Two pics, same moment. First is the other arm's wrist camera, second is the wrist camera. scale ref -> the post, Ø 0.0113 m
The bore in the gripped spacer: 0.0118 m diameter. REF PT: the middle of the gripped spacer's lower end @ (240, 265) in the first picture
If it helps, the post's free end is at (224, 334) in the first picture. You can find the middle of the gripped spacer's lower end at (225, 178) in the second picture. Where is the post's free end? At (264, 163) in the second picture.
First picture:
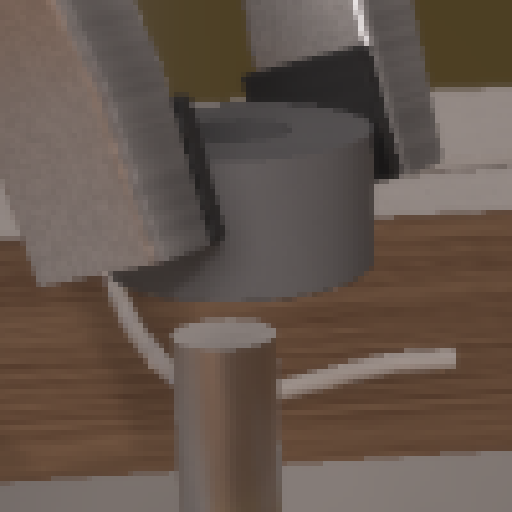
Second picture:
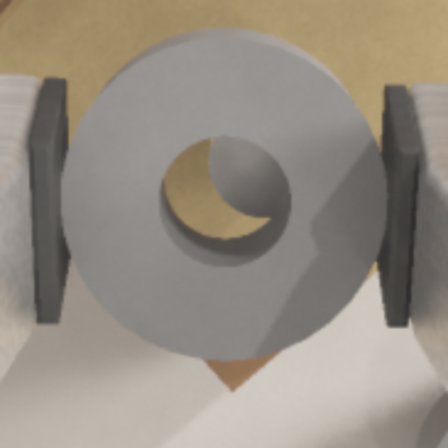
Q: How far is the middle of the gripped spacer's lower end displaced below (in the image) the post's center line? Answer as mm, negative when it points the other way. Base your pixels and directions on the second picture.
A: 0.6
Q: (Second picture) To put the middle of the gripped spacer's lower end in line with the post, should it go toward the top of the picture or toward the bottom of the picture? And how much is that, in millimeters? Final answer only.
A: up, 0.6 mm
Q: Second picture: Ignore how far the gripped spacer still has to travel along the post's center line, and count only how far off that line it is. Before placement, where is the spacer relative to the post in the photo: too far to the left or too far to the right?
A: It's too far to the left.
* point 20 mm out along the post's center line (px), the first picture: (218, 152)
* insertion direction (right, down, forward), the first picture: [0.02, 0.97, 0.23]
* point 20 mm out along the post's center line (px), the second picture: (269, 192)
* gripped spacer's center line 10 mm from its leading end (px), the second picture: (225, 193)
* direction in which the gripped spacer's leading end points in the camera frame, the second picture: [-0.07, -0.20, 0.98]
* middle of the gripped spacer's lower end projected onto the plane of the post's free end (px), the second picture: (225, 169)
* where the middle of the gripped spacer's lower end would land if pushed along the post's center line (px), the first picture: (242, 323)
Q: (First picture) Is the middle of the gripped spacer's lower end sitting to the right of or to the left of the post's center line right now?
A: right
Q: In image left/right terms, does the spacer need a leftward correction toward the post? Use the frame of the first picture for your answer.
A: Yes
